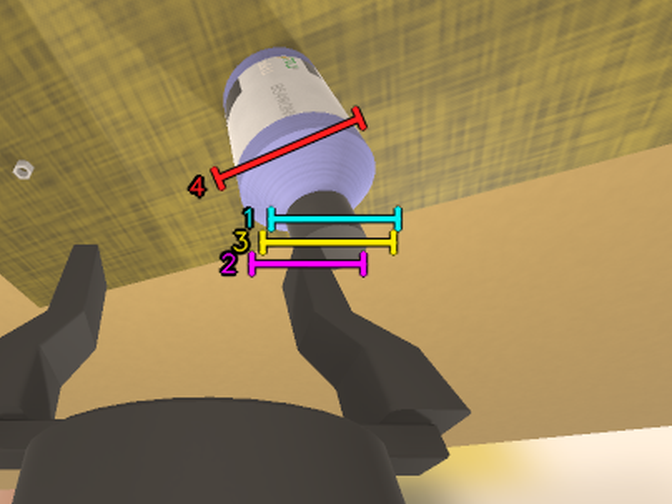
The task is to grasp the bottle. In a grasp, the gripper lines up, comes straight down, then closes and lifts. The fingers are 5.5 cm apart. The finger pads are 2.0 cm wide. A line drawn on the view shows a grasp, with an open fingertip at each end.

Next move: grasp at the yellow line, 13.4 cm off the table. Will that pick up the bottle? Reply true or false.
true
